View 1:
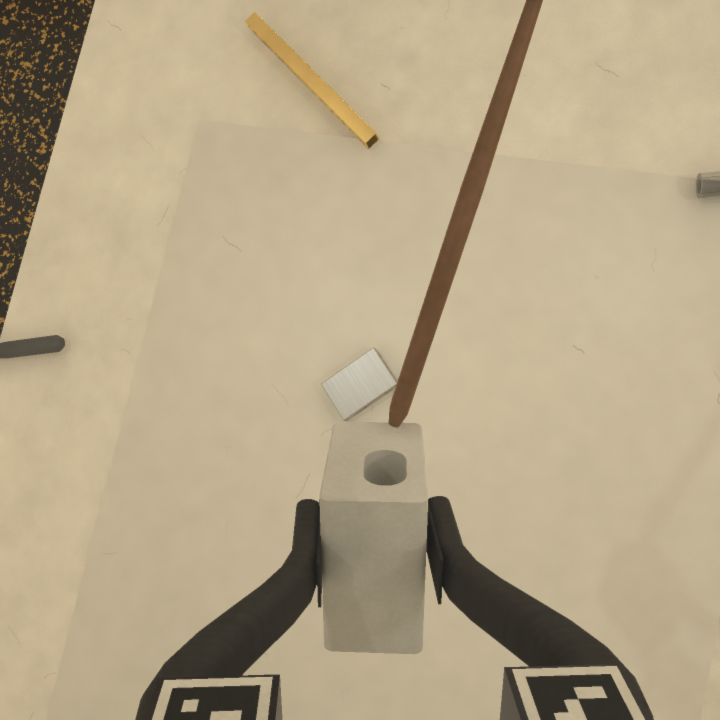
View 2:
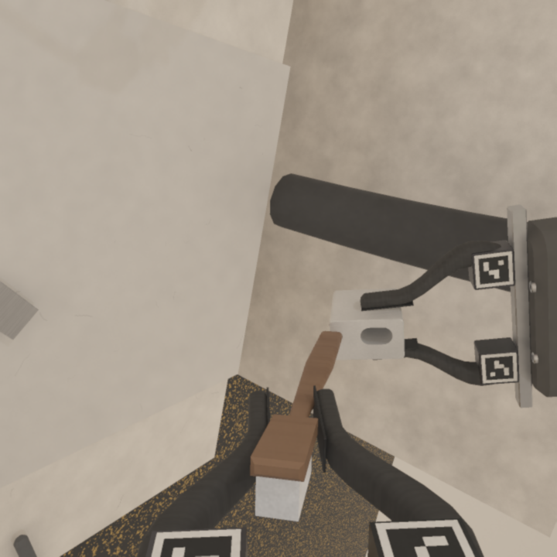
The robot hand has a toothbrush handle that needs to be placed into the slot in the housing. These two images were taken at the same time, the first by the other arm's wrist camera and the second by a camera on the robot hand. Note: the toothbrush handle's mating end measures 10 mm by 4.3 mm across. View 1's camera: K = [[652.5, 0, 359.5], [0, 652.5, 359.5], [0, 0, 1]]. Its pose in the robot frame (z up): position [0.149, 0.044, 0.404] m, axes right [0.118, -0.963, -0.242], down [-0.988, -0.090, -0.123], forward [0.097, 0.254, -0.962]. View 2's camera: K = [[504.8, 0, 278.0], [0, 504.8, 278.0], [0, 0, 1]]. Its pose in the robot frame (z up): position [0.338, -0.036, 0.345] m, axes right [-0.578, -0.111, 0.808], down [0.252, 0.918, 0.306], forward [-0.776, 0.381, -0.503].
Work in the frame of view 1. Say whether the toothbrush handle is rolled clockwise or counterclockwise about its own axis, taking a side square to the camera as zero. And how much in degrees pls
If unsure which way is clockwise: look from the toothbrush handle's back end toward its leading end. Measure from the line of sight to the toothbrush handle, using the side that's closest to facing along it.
3° counterclockwise
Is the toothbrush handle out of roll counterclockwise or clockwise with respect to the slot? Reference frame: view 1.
Clockwise
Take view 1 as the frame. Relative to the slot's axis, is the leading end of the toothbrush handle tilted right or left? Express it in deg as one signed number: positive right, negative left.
-16
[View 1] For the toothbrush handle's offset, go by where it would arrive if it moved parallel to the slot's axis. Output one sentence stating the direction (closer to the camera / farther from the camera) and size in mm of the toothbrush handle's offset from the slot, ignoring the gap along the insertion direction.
The toothbrush handle is 19.9 mm farther from the camera.
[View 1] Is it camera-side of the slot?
No.
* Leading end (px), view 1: (394, 421)
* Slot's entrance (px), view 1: (385, 466)
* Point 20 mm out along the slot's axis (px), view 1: (386, 375)
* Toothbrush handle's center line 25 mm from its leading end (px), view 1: (427, 321)
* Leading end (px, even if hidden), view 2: (332, 334)
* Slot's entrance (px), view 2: (376, 336)
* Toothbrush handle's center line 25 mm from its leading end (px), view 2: (327, 346)
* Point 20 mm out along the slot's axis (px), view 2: (377, 358)
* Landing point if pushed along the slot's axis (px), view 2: (332, 333)
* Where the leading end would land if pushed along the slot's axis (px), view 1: (394, 423)
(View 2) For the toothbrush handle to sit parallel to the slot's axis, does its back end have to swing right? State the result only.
Yes
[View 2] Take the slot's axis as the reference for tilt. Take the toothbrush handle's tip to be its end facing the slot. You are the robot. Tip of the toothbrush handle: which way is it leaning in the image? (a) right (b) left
a
